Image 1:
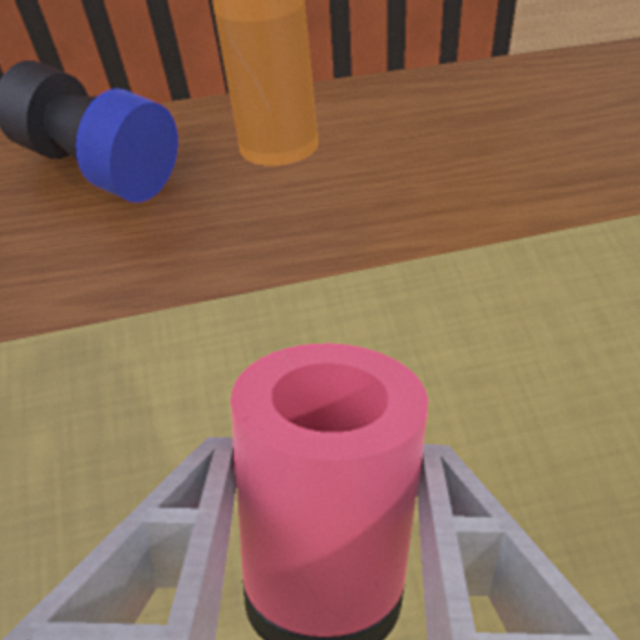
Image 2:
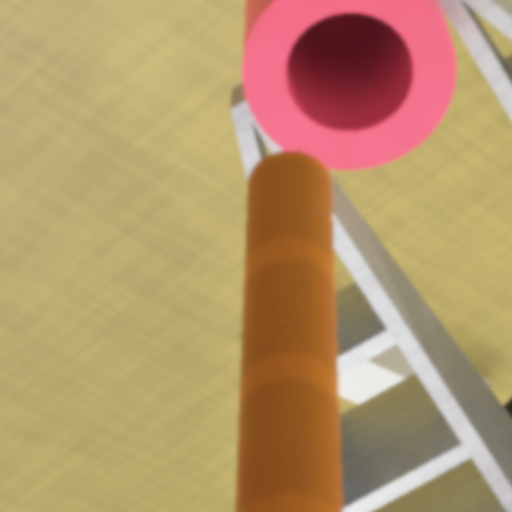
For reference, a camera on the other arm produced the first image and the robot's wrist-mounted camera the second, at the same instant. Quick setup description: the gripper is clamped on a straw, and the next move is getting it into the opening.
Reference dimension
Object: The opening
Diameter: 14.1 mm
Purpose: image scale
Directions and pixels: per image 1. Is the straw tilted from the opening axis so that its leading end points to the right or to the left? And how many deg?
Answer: right, 7 degrees
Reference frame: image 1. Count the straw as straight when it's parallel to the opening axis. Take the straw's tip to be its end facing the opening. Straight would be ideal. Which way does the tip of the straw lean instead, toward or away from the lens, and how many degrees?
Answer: Away from the lens, 8°
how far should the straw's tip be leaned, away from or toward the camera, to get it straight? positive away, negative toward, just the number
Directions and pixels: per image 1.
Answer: -8°
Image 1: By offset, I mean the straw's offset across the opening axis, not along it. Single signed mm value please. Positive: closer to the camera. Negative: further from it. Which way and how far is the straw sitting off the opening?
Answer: -4
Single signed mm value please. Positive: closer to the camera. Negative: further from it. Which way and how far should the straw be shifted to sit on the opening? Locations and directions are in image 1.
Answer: 4
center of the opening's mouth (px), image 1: (330, 395)
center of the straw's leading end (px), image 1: (279, 145)
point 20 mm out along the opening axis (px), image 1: (335, 239)
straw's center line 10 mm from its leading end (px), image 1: (264, 40)
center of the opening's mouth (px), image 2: (349, 72)
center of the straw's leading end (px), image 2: (289, 185)
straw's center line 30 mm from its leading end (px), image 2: (289, 409)
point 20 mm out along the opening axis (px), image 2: (358, 147)
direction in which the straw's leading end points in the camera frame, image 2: [-0.04, -0.53, 0.85]
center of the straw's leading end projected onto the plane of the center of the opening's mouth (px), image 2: (286, 74)
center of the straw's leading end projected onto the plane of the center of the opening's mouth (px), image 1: (282, 377)
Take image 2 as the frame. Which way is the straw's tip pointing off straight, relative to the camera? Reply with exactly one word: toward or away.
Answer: toward
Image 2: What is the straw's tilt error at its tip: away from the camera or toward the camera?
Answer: The tip is off by 10° toward the camera.
